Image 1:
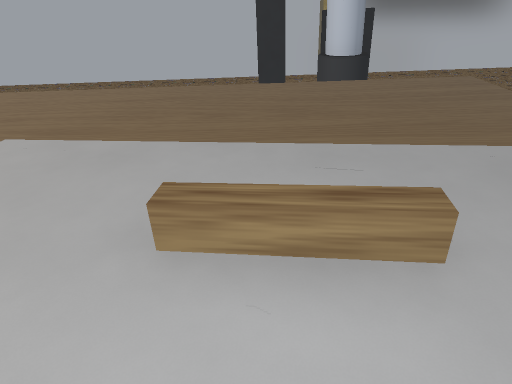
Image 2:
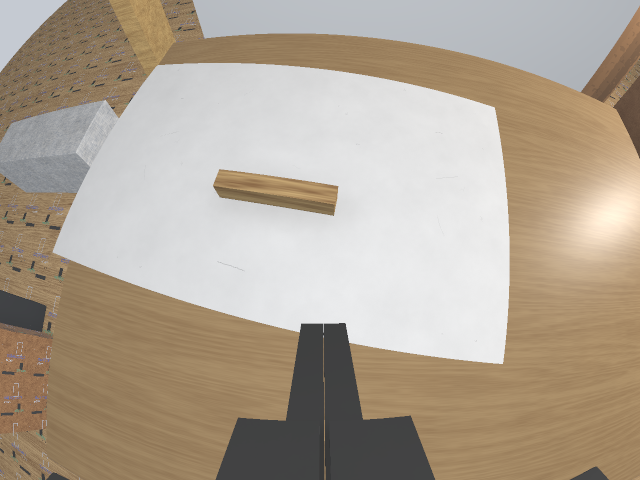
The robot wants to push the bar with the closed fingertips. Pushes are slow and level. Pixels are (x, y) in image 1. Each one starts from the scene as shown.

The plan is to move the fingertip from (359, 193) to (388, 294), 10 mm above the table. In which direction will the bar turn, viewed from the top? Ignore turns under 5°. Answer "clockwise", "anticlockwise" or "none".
clockwise

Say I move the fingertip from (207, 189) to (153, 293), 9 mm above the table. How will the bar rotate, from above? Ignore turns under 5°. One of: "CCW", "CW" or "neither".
CCW

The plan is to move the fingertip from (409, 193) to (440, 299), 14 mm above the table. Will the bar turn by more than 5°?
Yes.

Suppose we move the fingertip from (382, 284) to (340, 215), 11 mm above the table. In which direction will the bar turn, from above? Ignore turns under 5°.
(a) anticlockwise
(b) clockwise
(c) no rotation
a

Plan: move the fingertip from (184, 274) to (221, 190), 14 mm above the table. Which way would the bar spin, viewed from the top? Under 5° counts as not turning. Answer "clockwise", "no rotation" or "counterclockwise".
clockwise

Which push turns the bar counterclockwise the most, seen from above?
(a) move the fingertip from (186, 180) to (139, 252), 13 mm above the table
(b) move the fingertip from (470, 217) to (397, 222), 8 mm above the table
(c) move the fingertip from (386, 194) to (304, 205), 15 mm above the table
(a)
